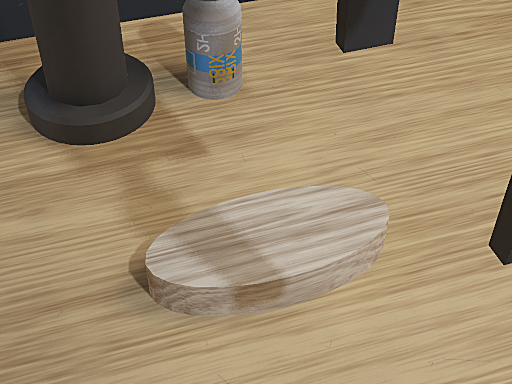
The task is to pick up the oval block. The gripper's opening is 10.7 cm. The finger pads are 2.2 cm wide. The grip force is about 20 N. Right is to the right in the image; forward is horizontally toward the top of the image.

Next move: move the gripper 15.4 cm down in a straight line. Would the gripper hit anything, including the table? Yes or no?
Yes
